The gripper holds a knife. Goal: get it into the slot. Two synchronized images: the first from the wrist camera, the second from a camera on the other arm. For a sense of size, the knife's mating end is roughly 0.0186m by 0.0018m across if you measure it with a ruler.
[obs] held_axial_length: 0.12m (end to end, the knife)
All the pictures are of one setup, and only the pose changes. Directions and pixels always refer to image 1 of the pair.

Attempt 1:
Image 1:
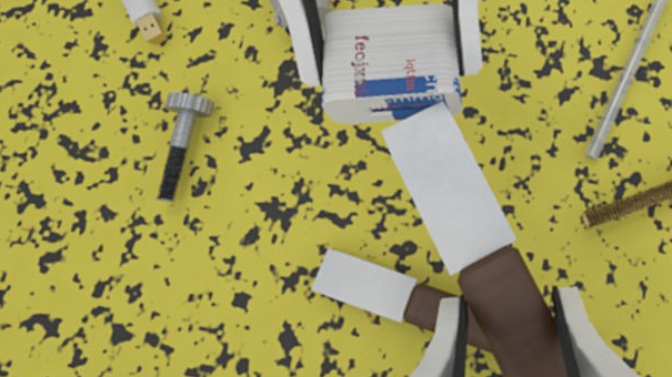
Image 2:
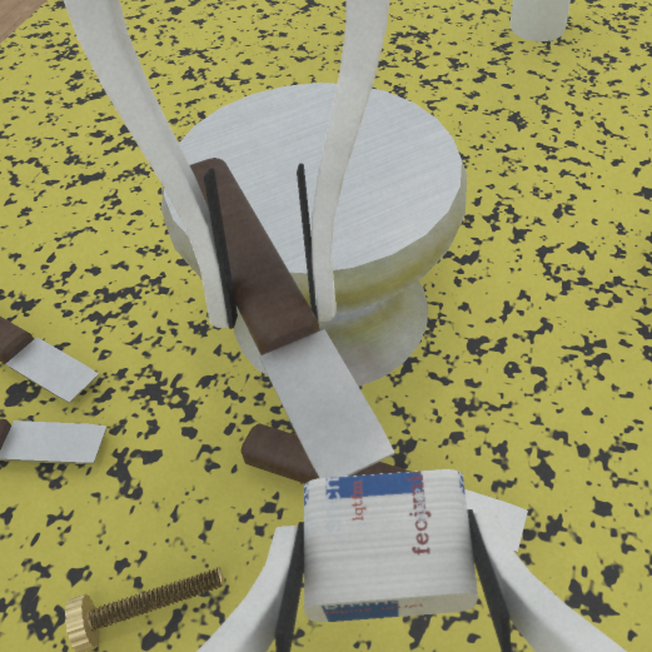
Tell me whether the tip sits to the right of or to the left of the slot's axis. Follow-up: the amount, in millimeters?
1.1 mm right

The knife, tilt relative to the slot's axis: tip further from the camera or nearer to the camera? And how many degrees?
3° nearer

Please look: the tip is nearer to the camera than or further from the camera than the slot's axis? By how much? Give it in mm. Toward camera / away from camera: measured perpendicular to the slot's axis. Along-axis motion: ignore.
4.6 mm nearer

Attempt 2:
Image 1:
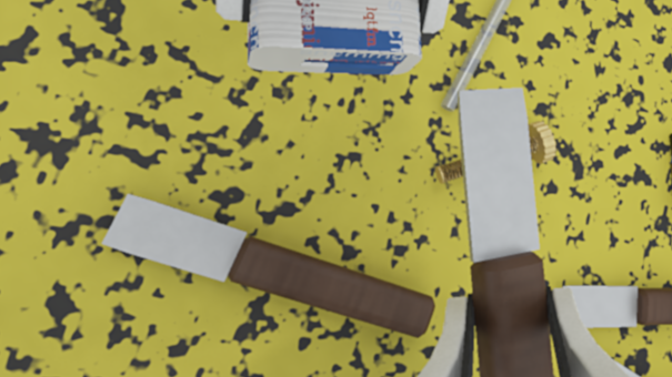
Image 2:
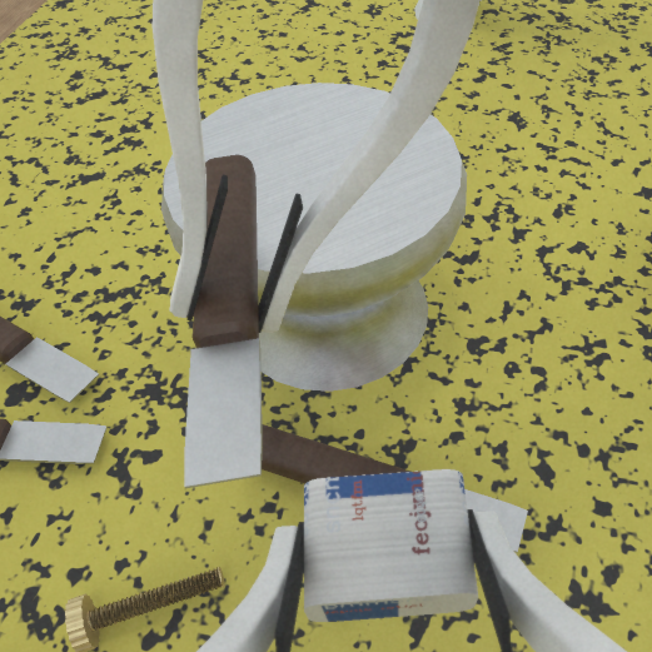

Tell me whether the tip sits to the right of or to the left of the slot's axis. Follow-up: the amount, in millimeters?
32.5 mm right

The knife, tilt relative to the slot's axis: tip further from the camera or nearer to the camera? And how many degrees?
8° nearer

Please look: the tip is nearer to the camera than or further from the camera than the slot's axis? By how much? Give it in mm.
10.7 mm further

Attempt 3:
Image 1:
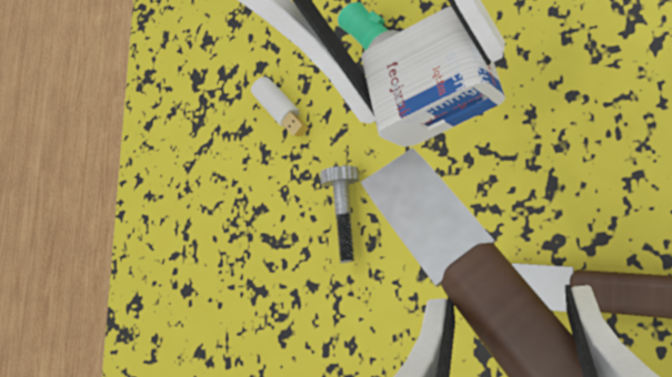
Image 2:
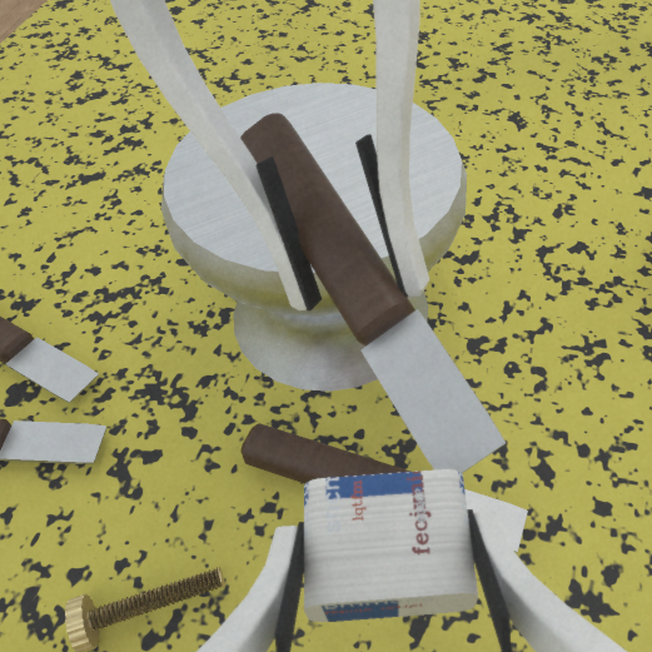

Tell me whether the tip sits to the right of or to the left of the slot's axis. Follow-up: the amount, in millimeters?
22.7 mm left

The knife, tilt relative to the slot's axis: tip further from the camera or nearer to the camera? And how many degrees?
17° further

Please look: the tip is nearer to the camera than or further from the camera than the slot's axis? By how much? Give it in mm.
12.1 mm further
